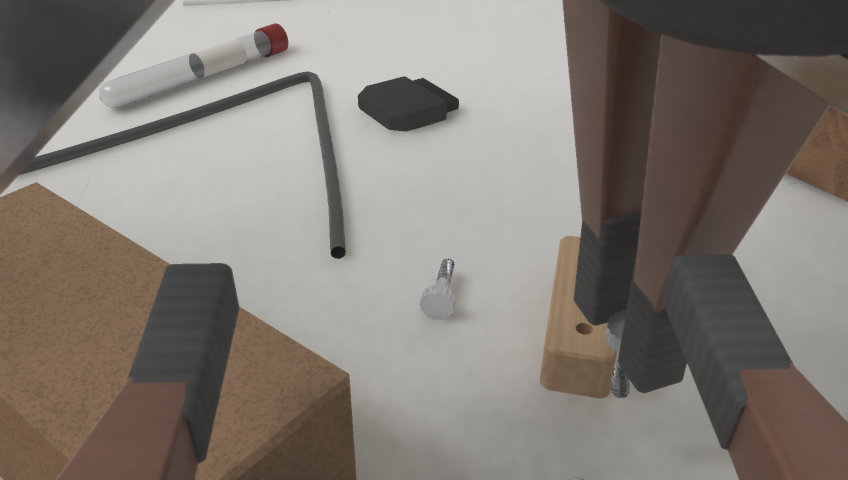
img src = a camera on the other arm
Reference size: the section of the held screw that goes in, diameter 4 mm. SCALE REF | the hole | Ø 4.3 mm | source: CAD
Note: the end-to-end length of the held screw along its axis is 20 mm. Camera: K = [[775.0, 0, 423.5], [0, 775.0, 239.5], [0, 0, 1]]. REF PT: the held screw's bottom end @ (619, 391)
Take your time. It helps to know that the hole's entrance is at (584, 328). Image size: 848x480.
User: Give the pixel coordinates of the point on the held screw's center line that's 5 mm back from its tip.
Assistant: (622, 376)
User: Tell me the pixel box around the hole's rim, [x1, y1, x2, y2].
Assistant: [575, 323, 593, 334]
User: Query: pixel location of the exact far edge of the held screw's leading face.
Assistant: (620, 384)
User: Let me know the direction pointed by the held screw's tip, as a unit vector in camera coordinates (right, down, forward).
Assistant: [0.04, 0.77, 0.63]
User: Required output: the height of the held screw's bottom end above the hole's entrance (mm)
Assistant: 5 mm
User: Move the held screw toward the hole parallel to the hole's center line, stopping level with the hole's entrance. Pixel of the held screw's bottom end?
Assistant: (616, 407)
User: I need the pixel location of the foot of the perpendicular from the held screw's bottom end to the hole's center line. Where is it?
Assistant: (586, 314)
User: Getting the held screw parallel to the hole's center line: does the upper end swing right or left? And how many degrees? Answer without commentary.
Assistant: Right, 1 degree
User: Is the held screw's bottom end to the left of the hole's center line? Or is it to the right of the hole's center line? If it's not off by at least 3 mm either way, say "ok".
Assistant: Right
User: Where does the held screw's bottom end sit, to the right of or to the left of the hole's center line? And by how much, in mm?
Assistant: Right, 10 mm
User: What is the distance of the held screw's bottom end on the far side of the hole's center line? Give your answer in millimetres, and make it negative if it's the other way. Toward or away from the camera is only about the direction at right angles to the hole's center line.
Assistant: -24
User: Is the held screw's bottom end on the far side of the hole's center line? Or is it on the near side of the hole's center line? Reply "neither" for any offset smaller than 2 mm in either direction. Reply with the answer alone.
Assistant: Near side
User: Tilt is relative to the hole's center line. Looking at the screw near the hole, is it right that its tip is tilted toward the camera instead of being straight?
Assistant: No
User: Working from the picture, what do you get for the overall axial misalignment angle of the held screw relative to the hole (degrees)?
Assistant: 5 degrees
